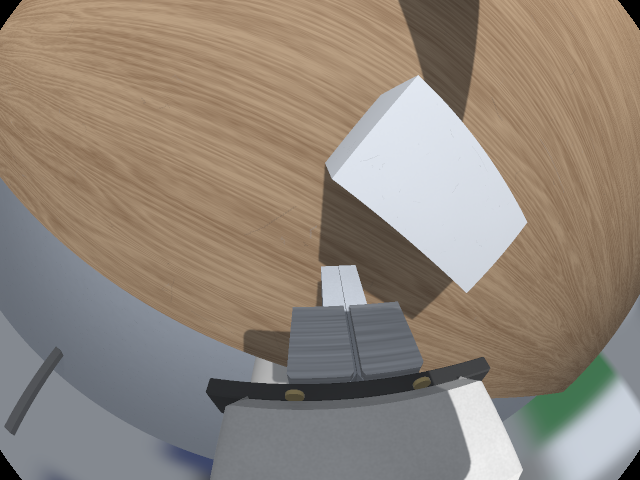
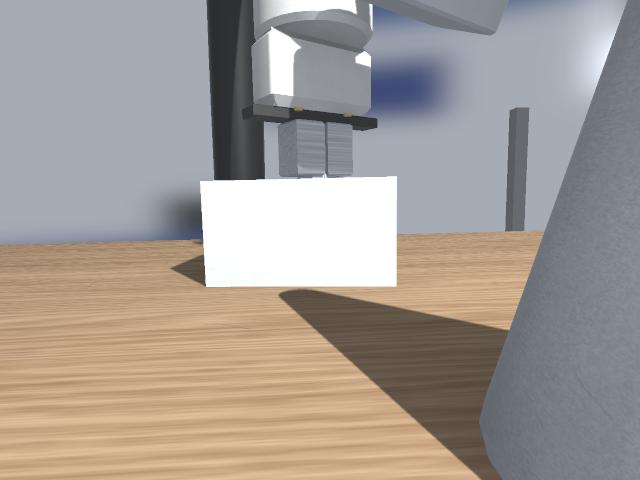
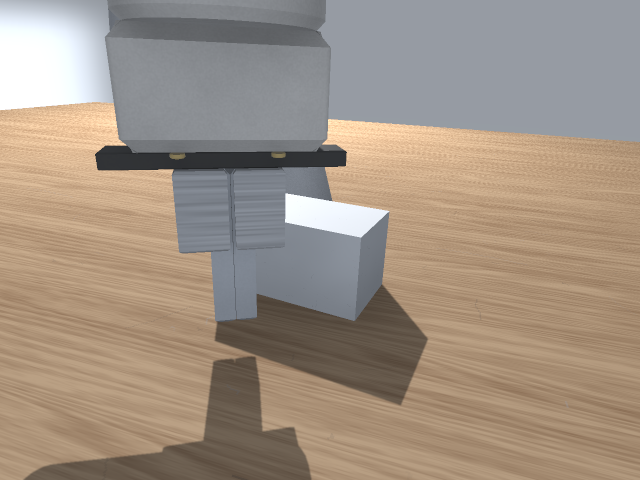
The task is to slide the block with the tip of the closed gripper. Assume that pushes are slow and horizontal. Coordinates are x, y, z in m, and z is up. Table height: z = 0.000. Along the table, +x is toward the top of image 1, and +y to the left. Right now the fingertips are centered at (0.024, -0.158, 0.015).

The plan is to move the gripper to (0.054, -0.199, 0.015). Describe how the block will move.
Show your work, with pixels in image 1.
The push goes from (337, 277) to (424, 220).
In image 1, it goes mostly right.
The center of mass is at (429, 188). Projected to the push's height, it's at (423, 184).
The push's line passes below the center of mass.
Pushing right, below the center of mass, turns it counterclockwise.
Answer: It slides, and turns counterclockwise by about 30° (seen from above).

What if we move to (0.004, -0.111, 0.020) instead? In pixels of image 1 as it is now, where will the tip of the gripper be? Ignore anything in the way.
(249, 314)

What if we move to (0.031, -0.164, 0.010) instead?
(348, 261)
